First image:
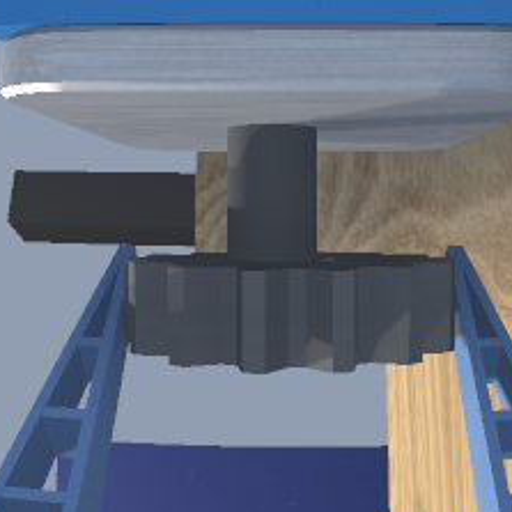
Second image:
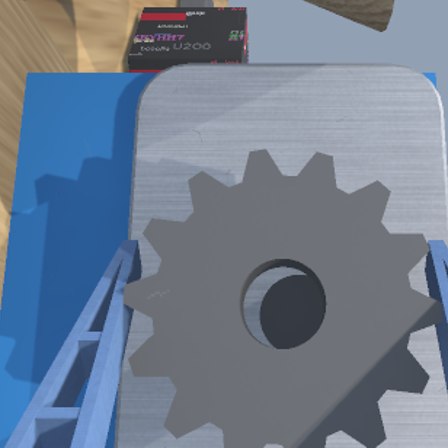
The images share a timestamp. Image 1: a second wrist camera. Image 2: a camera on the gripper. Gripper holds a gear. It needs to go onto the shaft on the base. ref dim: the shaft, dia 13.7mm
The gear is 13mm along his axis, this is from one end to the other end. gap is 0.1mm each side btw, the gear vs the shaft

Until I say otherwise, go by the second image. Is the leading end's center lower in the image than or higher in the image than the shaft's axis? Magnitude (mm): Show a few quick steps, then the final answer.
Leading end at x=283, y=307, shaft at x=299, y=314
Gap along the axis ≈ 0.1 mm
Pushed straight on, it lands at x=283, y=307
Its miss has a component of 7.1 px up in the image
Scale that way ≈ 5.98 px/mm
Offset = 7.1 / 5.98 = 1.2 mm
=> Higher, 1.2 mm

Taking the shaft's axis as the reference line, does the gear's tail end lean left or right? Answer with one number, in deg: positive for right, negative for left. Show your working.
Leading end at x=283, y=307
10 mm back along its center line: x=282, y=304
If it were straight, that would be at x=282, y=304
The difference has a component of 0.0 px left
At about 6.2 px/mm, that's 0.0 / 6.2 = 0.0 mm
Its tail end leans asin(0.0 / 10) = 0° that way
=> 0

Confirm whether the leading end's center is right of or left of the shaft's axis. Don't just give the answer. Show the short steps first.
Leading end at x=283, y=307, shaft at x=299, y=314
Gap along the axis ≈ 0.1 mm
Pushed straight on, it lands at x=283, y=307
Its miss has a component of 15.7 px left
Scale that way ≈ 5.77 px/mm
Offset = 15.7 / 5.77 = 2.7 mm
=> Left
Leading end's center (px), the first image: x=290, y=259
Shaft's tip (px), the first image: x=272, y=258
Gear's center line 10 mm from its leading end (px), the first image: x=290, y=324
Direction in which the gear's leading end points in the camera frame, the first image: [0.00, -0.99, 0.14]
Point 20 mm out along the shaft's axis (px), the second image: x=300, y=308
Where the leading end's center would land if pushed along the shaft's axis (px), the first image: x=290, y=258
